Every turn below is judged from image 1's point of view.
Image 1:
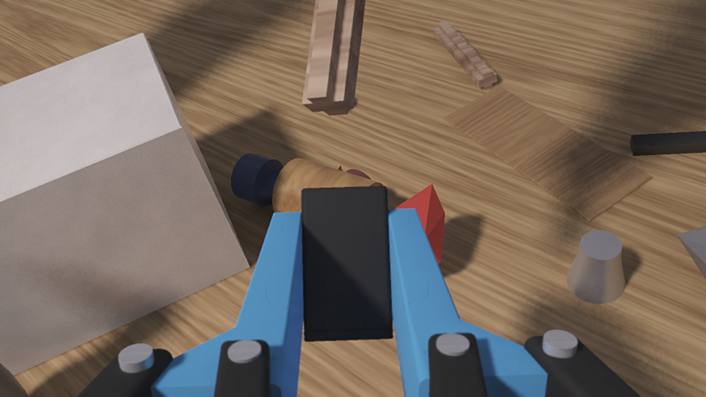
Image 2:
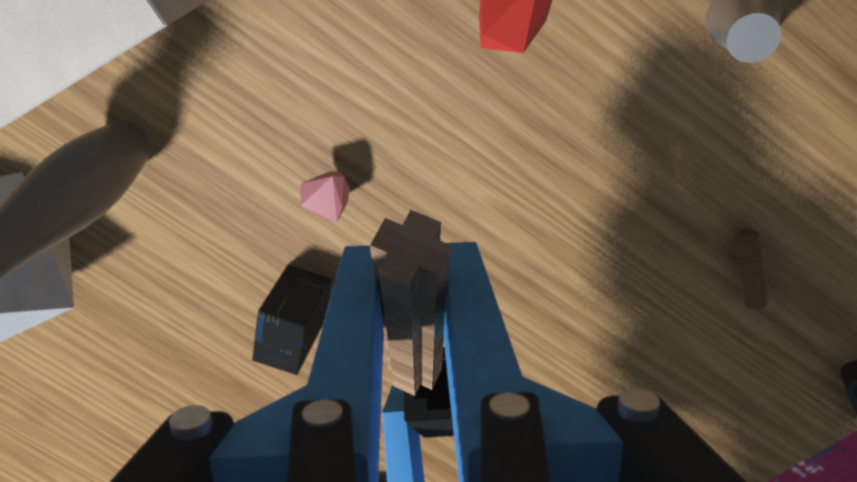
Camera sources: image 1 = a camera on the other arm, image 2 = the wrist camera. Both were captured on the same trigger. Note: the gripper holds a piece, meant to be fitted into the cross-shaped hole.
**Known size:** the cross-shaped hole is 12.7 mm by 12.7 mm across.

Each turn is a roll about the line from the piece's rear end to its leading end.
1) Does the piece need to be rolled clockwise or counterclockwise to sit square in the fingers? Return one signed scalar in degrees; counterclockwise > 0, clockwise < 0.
-27
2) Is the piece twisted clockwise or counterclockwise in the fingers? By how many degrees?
27° counterclockwise
